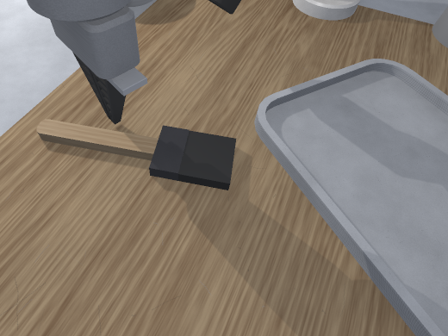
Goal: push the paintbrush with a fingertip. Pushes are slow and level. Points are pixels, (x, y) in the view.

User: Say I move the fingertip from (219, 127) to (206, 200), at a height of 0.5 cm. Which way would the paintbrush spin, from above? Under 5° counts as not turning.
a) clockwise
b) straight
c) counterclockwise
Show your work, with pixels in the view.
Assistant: In the view, it goes mostly down.
The center of mass is at (154, 149).
The push's line passes right of the center of mass.
Pushing down, right of the center of mass, turns it clockwise.
Answer: a
